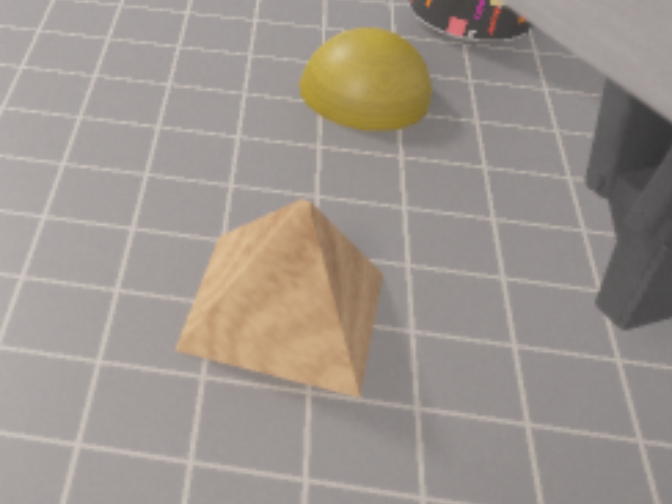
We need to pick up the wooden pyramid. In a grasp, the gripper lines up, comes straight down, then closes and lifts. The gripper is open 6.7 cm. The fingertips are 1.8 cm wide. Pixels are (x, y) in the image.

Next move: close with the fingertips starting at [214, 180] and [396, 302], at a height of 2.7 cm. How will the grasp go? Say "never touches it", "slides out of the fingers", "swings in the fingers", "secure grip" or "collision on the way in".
slides out of the fingers
